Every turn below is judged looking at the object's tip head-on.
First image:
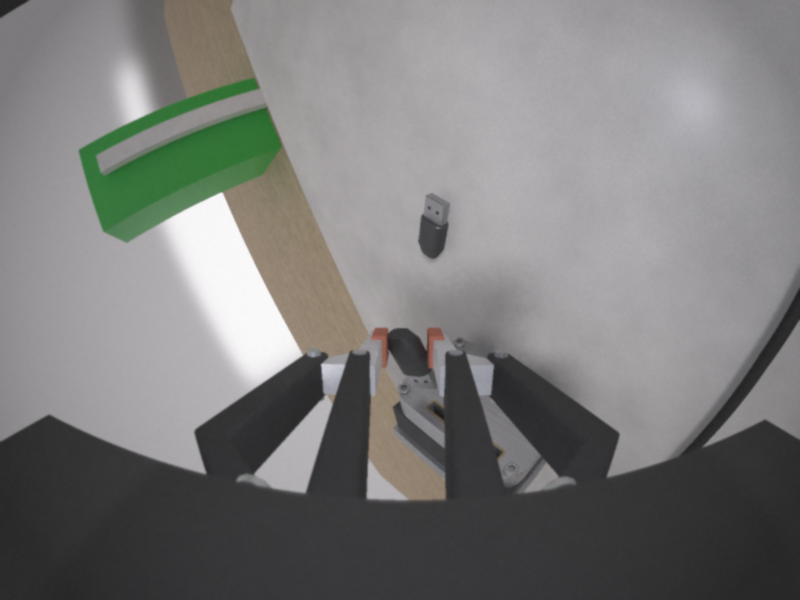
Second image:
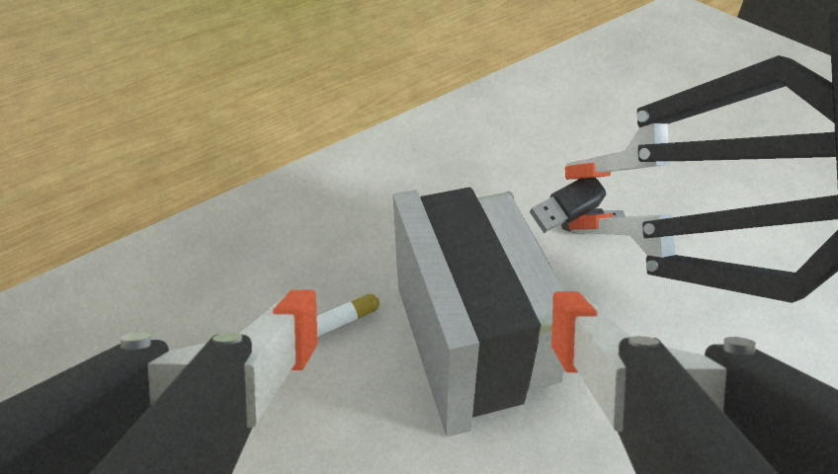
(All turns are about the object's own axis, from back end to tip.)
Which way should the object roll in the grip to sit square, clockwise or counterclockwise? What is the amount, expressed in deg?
24° clockwise
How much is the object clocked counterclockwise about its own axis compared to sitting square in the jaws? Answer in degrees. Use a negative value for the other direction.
24
